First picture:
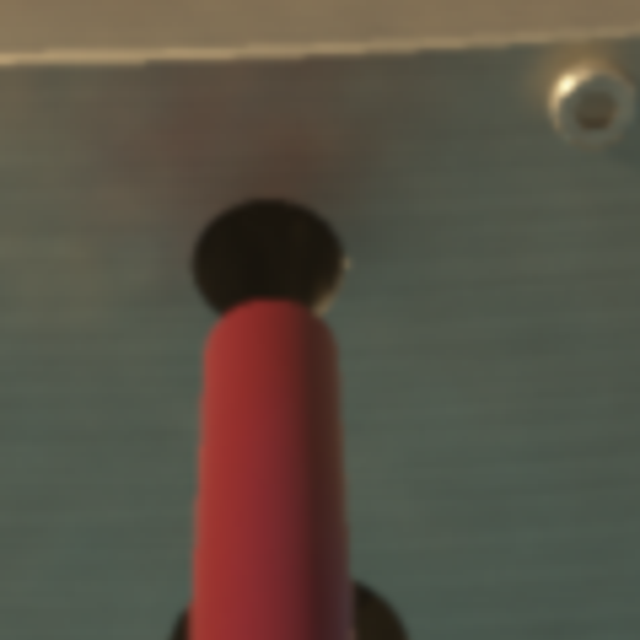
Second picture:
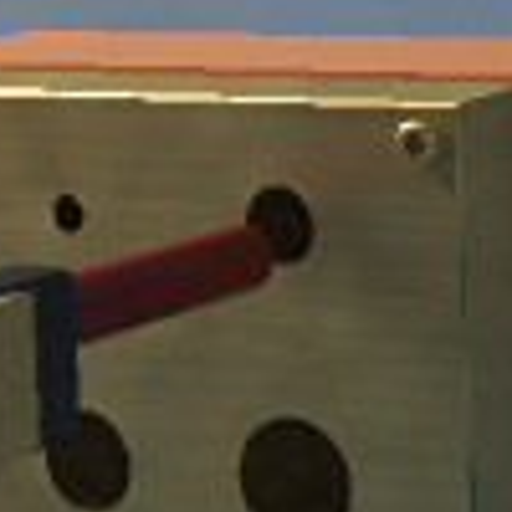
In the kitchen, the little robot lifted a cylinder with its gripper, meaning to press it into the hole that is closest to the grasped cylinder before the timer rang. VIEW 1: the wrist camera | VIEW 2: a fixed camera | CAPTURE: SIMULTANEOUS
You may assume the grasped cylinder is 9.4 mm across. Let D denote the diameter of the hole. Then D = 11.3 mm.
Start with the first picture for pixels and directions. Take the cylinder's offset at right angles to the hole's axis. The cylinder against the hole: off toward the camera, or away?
away
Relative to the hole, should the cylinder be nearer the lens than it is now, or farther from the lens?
Nearer
